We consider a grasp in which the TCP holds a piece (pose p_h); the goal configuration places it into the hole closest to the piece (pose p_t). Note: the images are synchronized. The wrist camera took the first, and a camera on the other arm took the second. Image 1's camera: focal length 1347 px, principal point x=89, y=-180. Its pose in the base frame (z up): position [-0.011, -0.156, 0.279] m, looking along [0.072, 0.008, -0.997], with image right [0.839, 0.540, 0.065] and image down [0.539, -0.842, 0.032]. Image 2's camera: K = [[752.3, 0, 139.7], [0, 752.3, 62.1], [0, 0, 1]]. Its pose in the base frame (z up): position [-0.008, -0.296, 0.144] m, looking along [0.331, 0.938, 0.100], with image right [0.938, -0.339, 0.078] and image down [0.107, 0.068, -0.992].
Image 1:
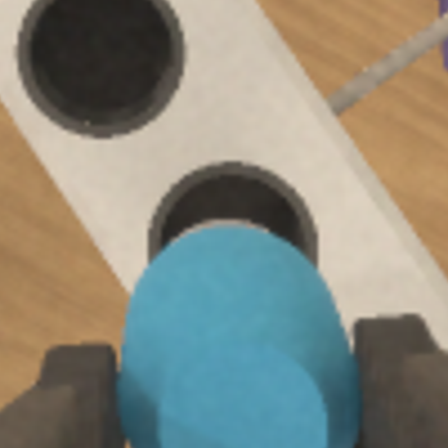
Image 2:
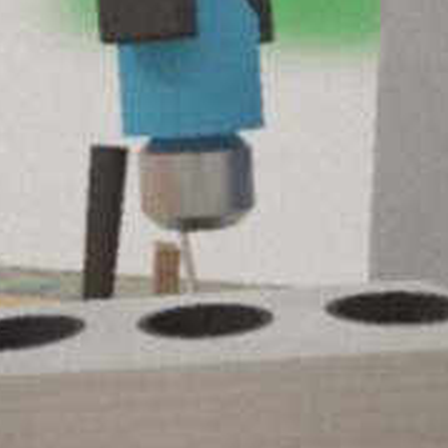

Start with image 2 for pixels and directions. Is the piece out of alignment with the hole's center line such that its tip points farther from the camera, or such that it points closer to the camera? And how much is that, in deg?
farther, 2°

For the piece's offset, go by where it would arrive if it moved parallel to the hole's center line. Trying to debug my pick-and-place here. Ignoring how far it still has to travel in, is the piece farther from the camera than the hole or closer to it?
Closer

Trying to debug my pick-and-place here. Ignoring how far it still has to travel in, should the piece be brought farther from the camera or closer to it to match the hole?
Farther
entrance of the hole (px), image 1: x=232, y=249
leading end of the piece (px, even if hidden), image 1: x=227, y=293
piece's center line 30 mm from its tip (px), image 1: x=239, y=394
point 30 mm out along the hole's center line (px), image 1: x=251, y=319
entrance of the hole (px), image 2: x=205, y=319
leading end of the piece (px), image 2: x=199, y=224
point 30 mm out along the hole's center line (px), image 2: x=188, y=122
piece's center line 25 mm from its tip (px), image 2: x=188, y=59
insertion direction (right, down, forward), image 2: [0.08, 0.99, -0.08]
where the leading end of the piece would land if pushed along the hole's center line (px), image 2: x=207, y=323
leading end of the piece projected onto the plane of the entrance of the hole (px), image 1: x=220, y=261
